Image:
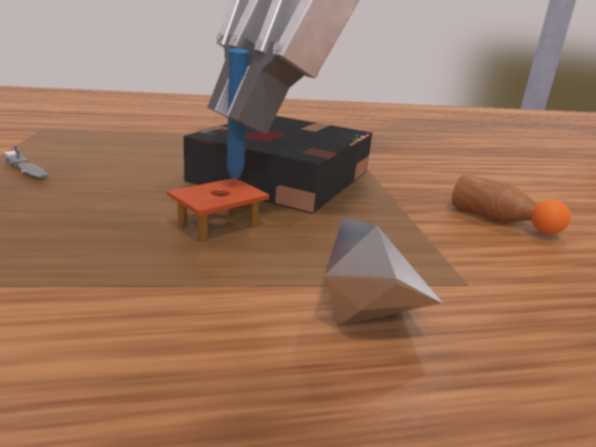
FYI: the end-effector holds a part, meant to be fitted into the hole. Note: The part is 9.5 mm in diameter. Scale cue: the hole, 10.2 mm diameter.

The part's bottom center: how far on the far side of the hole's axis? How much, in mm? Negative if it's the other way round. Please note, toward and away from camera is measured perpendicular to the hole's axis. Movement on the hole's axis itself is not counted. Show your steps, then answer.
Bottom at x=235, y=176, hole at x=220, y=192
Gap along the axis ≈ 2.8 mm
Pushed straight in, it lands at x=235, y=180
Its miss has a component of 12.2 px farther from the camera
Scale that way ≈ 0.62 px/mm
Offset = 12.2 / 0.62 = 19.7 mm
=> 19.7

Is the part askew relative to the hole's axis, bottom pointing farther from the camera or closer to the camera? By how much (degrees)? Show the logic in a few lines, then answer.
If it were straight, the part would be seen about 71° from end-on
It's seen about 64° from end-on
Its top leans 71 - 64 = 7° closer to the camera, so its bottom points farther from the camera
=> 7 deg farther

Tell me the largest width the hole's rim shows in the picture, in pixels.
19

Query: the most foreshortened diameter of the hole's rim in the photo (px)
7

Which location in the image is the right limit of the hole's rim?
x=230, y=192

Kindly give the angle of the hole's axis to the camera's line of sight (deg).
69

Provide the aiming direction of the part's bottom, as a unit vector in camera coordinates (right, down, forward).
[-0.10, 0.85, 0.52]

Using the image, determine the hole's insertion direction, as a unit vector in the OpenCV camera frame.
[-0.08, 0.91, 0.40]

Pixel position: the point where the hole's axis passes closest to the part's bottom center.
x=220, y=187

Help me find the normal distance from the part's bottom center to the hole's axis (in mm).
21.2
